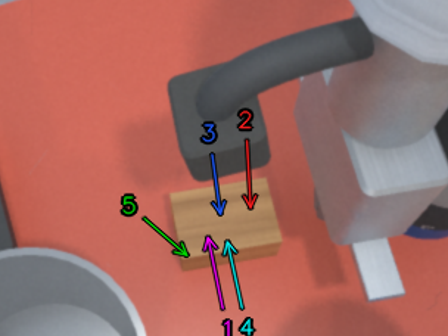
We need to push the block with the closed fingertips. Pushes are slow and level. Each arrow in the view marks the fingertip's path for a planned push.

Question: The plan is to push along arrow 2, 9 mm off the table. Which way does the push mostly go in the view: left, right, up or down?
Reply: down

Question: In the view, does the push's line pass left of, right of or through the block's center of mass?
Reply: Right of it

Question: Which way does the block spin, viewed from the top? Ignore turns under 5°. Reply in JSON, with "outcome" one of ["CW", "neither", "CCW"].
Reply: {"outcome": "CW"}
